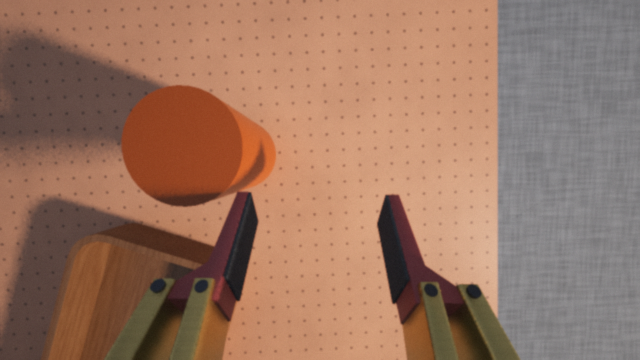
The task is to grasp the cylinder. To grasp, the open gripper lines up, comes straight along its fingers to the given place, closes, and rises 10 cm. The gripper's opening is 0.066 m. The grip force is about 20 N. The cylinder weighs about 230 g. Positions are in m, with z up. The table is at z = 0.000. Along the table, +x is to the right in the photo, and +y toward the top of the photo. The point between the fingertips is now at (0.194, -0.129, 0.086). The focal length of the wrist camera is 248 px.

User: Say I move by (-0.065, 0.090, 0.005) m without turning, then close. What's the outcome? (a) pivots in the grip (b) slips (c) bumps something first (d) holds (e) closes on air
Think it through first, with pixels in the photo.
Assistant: Open fingertips: (115, 25) and (251, 28)
Their height above the table: 0.091 m
Way in: clear.
Between the pads: nothing. They close 0.008 m to the side of it.
Answer: e
